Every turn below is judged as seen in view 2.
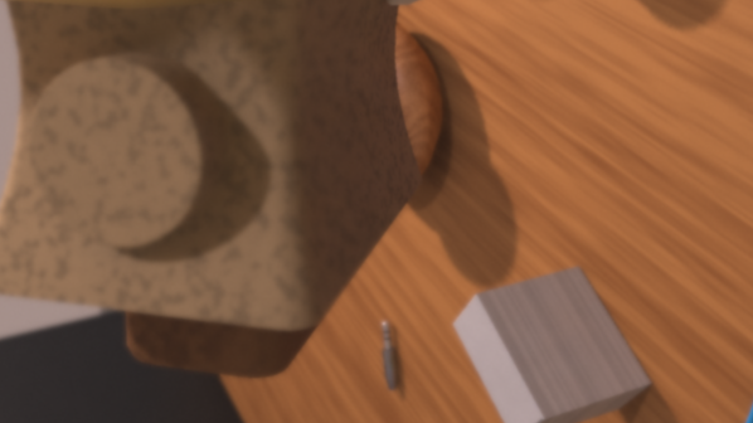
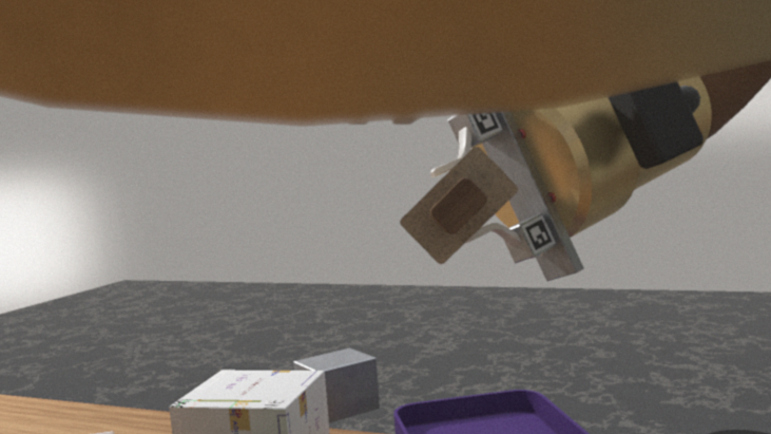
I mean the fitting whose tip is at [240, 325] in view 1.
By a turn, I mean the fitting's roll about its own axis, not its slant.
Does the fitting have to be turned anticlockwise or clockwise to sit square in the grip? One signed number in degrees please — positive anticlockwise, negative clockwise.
-19.0
